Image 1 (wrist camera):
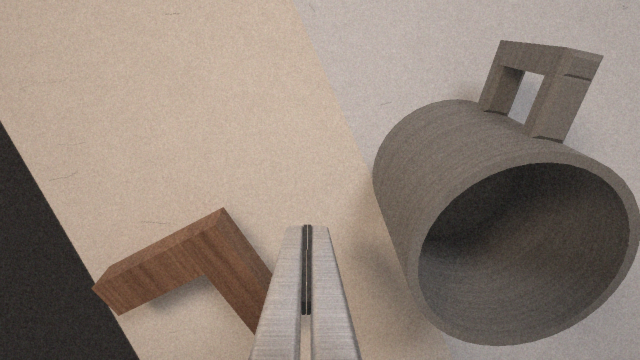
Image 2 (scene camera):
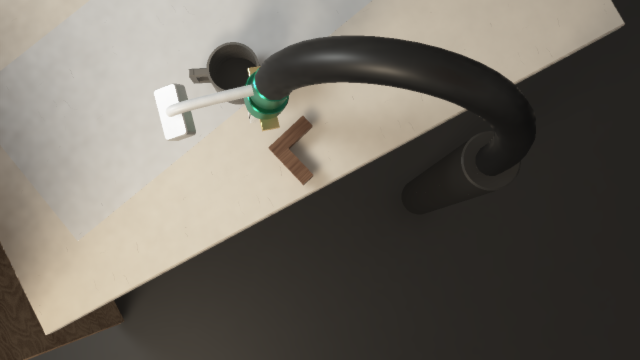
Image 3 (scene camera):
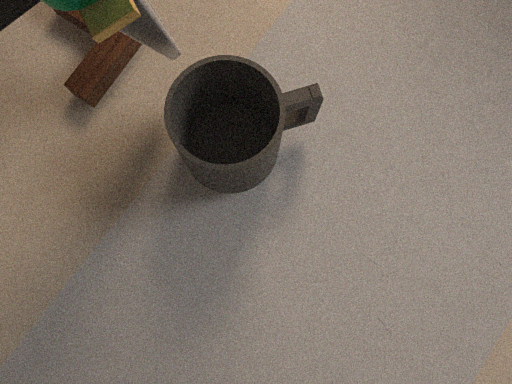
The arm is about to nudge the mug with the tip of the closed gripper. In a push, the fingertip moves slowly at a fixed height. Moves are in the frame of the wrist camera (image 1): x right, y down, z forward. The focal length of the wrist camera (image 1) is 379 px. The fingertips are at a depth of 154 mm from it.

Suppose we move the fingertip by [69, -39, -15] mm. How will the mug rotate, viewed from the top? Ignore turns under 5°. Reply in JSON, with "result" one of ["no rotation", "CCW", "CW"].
{"result": "CW"}
